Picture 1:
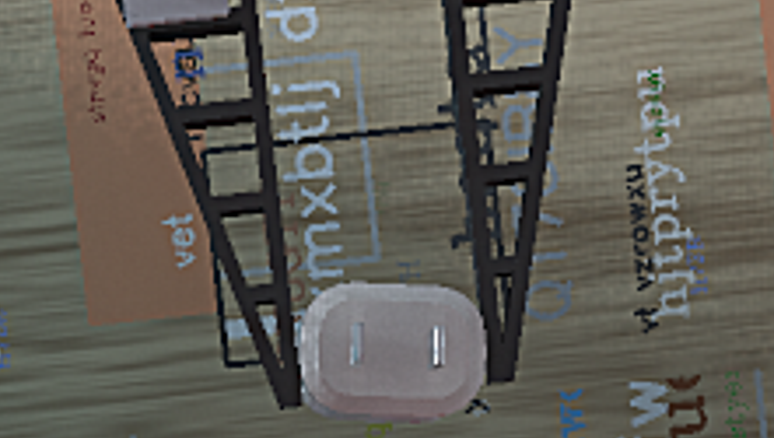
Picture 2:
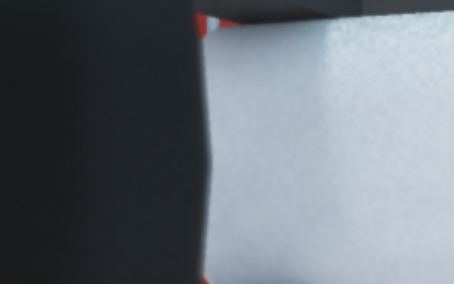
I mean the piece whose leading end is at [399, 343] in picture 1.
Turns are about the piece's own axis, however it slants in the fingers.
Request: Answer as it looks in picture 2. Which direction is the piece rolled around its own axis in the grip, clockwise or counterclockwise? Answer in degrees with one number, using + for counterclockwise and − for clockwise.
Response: 9
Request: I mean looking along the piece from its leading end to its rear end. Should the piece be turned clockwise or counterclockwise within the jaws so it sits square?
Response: Counterclockwise
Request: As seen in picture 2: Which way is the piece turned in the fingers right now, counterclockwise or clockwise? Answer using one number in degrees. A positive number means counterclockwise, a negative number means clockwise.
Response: 9
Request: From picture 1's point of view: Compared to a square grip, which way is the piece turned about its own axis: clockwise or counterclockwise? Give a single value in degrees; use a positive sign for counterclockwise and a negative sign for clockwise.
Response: -9
